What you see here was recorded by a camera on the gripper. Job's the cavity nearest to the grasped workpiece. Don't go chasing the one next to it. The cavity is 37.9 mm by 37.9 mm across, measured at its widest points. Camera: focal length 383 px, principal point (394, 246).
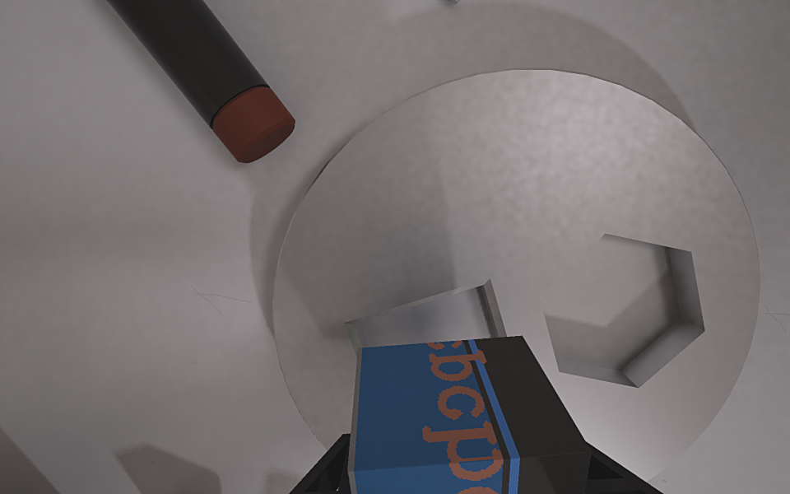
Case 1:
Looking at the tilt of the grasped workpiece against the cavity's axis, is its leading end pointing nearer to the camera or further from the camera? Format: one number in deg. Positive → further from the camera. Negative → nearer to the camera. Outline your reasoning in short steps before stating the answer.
Leading end at (441, 405)
20 mm back along its center line: (457, 485)
If it were straight, that would be at (453, 472)
The difference has a component of 15.1 px further from the camera
At about 4.56 px/mm, that's 15.1 / 4.56 = 3.3 mm
Its rear end leans asin(3.3 / 20) = 9° that way, so its leading end points nearer to the camera
Answer: -9

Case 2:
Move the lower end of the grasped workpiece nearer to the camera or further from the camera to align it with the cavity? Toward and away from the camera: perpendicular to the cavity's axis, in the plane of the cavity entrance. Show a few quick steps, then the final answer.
Leading end at (441, 405), cavity at (438, 367)
Gap along the axis ≈ 18.5 mm
Pushed straight in, it lands at (435, 365)
Its miss has a component of 2.5 px nearer to the camera
Scale that way ≈ 3.21 px/mm
Offset = 2.5 / 3.21 = 0.8 mm
Answer: Further

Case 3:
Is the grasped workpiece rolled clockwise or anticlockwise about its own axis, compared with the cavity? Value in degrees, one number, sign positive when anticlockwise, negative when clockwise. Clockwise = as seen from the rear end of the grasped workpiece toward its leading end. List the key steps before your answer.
Across its leading end, its midline runs from (365, 411) to (517, 399)
Matched to the cavity, that would run from (369, 425) to (516, 384)
So it's rolled about 14° clockwise
Answer: -14

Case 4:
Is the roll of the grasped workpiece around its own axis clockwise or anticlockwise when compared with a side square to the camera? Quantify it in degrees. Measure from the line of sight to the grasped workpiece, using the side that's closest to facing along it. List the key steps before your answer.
Across its leading end, its midline runs from (365, 411) to (517, 399)
Square to the camera, that would run from (367, 419) to (517, 391)
So it's rolled about 8° clockwise
Answer: 8° clockwise

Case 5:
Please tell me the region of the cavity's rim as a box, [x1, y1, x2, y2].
[353, 287, 519, 440]

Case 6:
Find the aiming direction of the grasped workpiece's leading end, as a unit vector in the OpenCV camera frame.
[-0.04, -0.36, 0.93]

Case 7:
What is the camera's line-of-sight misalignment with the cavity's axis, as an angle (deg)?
30

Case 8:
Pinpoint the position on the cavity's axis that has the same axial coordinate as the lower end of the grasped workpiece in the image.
(445, 407)
